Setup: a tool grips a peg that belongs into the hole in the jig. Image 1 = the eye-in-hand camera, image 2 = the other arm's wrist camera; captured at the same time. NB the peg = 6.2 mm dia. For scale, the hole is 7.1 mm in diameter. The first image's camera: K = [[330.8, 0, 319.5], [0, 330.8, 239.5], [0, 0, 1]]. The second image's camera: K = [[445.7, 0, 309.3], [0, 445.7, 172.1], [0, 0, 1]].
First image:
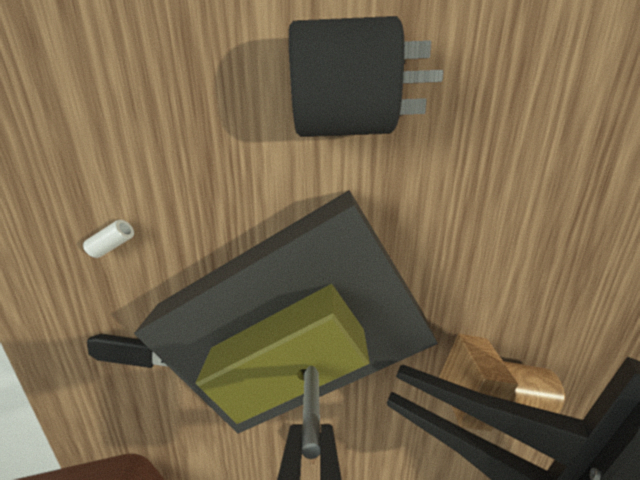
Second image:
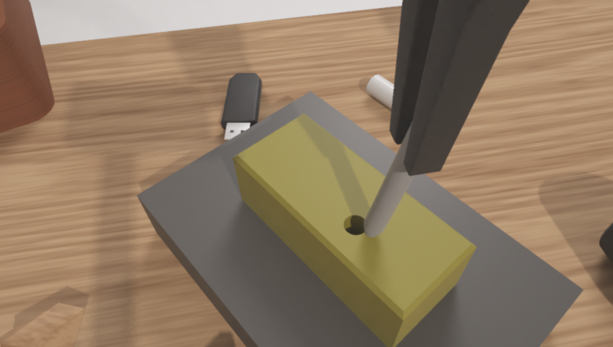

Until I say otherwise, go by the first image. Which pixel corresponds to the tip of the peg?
[311, 369]
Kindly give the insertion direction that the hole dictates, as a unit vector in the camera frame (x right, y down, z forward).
[0.01, -0.39, 0.92]
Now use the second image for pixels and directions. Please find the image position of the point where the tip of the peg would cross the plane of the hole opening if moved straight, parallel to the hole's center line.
[370, 232]
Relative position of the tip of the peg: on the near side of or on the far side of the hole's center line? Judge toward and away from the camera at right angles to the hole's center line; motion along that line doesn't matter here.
Near side
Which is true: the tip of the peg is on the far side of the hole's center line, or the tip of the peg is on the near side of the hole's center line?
Near side
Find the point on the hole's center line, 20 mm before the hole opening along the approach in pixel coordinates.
[360, 184]
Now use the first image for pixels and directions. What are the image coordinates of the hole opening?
[304, 374]
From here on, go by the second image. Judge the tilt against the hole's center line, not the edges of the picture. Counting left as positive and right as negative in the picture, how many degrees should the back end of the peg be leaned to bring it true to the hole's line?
10.2°
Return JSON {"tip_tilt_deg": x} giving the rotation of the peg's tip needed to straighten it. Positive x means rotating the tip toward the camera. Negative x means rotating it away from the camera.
{"tip_tilt_deg": -2.2}
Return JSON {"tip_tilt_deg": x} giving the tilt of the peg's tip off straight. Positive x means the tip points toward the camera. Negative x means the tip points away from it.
{"tip_tilt_deg": 2.2}
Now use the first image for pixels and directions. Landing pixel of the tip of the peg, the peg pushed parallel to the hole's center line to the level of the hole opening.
[311, 368]
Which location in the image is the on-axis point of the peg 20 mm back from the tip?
[311, 399]
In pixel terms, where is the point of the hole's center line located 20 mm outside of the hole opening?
[301, 412]
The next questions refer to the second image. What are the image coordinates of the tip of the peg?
[370, 231]
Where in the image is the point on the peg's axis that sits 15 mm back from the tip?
[386, 202]
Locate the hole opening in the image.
[355, 225]
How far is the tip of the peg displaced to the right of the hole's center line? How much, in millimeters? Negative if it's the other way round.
4.7
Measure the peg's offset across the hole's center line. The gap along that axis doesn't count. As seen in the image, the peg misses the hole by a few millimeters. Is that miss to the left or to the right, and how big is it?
To the right, 4.7 mm
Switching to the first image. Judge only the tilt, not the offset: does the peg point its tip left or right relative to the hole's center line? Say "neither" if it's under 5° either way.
neither
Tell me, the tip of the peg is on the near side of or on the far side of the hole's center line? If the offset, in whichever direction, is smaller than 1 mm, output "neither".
Near side
